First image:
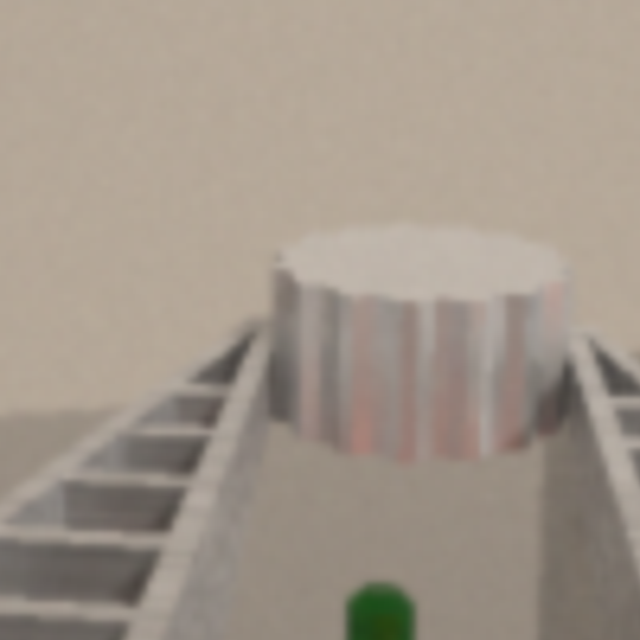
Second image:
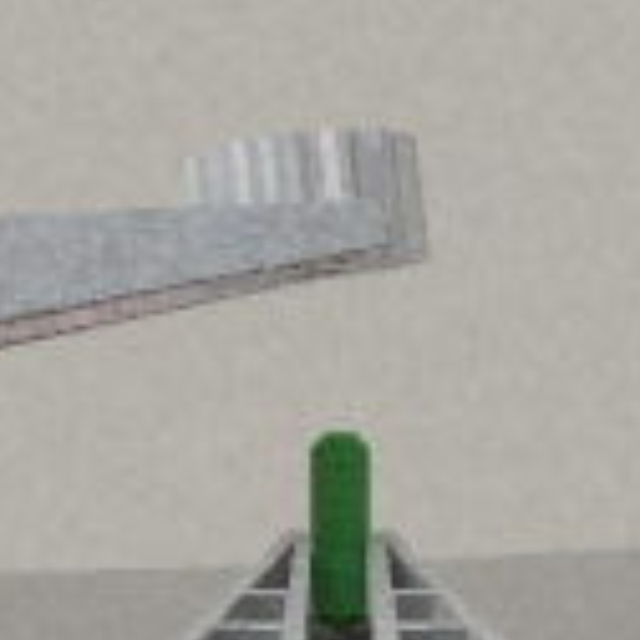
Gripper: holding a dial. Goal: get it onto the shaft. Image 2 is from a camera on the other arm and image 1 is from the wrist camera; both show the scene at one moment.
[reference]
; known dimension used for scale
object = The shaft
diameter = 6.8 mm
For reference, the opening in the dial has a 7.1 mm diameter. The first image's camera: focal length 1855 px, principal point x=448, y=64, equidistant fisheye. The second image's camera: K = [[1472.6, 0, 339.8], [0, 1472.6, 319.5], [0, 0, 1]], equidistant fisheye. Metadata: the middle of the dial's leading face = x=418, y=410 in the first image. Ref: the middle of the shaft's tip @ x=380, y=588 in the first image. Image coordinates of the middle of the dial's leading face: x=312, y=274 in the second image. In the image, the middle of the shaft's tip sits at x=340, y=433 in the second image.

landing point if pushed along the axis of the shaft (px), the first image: x=414, y=598
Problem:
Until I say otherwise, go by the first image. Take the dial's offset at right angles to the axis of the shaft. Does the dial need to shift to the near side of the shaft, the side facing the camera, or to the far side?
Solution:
far
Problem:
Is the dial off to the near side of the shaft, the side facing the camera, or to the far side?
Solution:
near
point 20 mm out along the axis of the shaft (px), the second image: x=340, y=260
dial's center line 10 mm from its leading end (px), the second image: x=302, y=187
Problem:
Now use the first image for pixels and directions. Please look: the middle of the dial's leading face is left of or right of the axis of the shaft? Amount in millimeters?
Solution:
3.2 mm right
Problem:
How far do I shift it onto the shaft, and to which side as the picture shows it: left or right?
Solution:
3.2 mm to the left
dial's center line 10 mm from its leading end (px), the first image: x=421, y=306
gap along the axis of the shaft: 18.2 mm
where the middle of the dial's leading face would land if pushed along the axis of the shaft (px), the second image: x=312, y=434
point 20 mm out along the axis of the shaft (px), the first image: x=385, y=384
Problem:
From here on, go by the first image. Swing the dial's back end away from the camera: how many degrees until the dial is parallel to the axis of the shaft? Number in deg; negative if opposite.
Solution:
7
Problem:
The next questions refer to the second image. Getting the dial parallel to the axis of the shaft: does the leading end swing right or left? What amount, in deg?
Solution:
7° left
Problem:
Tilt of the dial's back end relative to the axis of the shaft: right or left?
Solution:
left
